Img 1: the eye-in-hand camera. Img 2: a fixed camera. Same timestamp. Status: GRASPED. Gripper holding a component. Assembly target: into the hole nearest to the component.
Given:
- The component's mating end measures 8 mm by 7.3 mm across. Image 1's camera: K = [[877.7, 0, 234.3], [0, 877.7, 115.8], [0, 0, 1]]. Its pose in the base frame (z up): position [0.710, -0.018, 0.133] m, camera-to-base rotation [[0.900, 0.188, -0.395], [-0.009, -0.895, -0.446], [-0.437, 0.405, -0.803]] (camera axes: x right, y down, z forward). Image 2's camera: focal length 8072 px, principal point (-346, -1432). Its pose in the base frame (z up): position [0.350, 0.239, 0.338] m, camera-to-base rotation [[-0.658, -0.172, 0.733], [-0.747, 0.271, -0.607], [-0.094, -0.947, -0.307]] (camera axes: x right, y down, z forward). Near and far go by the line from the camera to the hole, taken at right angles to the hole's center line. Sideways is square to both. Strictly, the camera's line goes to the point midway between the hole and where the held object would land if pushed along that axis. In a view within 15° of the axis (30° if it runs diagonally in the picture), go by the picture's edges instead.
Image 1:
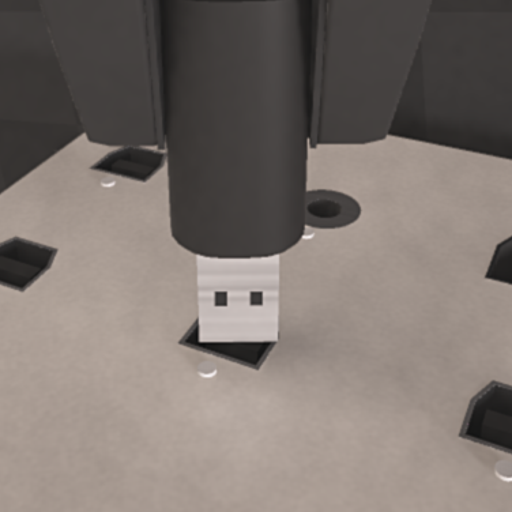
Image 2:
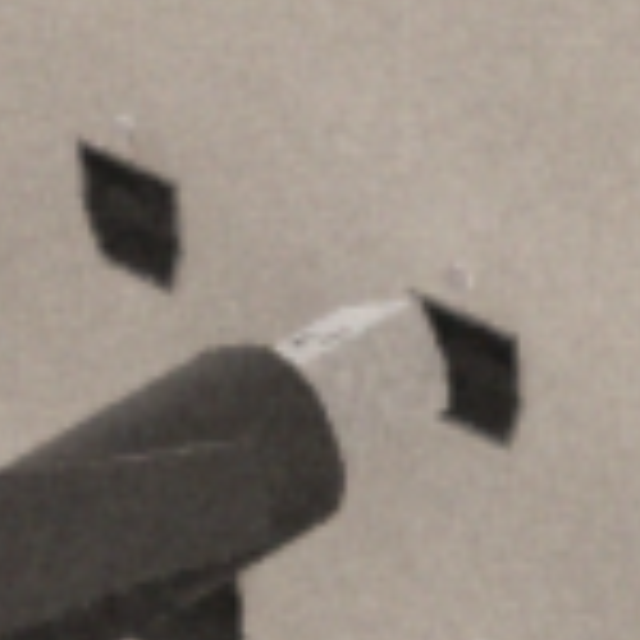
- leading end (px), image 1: (238, 319)
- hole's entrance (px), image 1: (235, 331)
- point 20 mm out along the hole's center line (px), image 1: (233, 175)
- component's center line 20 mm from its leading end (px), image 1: (237, 154)
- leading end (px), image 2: (402, 355)
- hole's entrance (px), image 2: (467, 372)
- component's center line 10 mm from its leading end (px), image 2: (293, 419)
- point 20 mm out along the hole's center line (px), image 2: (248, 501)
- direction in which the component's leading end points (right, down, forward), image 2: [0.75, -0.27, 0.61]
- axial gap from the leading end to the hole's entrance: 4.1 mm
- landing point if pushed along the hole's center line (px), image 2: (446, 329)
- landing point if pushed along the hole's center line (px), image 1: (238, 349)

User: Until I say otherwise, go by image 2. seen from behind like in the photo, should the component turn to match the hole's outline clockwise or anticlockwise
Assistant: clockwise

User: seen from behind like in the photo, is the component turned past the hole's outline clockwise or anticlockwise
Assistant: anticlockwise

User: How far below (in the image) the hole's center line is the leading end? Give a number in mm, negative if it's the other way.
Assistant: -3.0

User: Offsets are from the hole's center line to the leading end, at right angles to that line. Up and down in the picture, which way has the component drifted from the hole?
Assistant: Up
